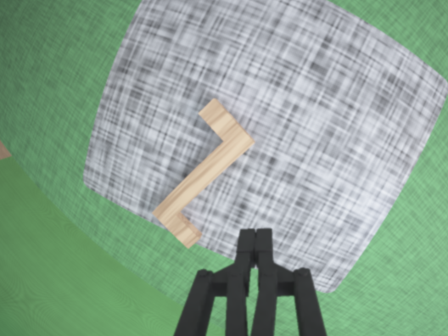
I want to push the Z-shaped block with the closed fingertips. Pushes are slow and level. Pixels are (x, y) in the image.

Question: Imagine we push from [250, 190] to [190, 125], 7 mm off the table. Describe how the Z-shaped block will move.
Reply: It slides, and turns counterclockwise by about 40° (seen from above).
